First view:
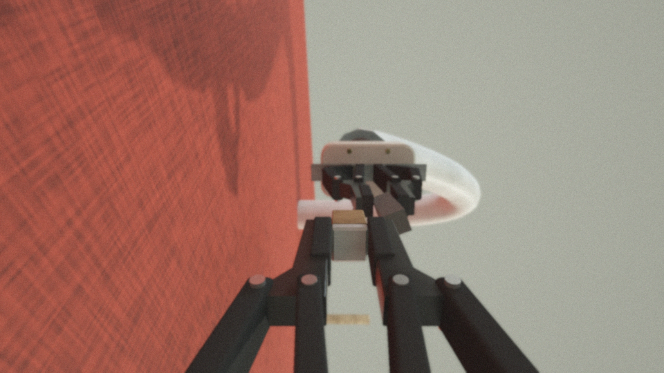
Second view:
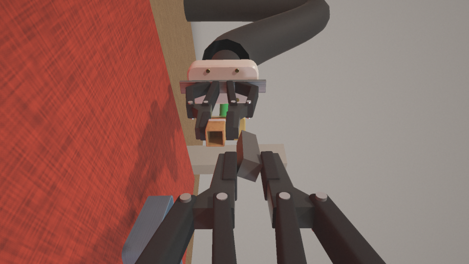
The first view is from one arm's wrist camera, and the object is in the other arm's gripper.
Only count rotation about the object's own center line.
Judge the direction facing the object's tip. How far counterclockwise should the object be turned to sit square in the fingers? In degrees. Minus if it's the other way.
-20.9
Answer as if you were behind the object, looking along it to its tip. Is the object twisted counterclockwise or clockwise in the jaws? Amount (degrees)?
clockwise, 20.9 deg
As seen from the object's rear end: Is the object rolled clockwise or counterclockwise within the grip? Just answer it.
clockwise
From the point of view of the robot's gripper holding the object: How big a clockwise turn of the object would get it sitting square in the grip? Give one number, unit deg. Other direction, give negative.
-20.9
